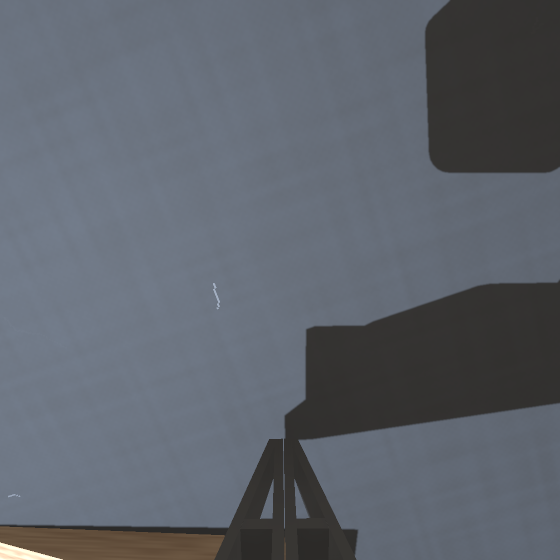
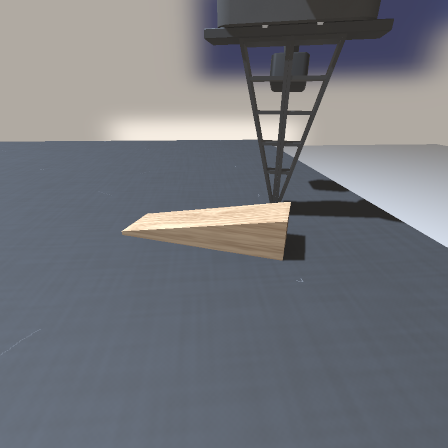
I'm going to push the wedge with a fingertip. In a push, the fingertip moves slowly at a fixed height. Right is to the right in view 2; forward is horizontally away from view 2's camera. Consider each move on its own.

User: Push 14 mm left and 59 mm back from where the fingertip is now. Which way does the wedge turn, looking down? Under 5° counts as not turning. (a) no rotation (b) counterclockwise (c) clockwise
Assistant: c

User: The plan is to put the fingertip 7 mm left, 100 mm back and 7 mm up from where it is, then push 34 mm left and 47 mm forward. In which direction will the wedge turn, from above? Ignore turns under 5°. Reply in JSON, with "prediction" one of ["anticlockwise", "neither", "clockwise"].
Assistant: {"prediction": "anticlockwise"}

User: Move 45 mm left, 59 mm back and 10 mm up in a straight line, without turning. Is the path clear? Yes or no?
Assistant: No

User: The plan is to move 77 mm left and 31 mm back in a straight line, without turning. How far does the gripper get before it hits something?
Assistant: About 59 mm

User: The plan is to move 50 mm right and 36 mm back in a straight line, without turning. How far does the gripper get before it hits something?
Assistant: All the way
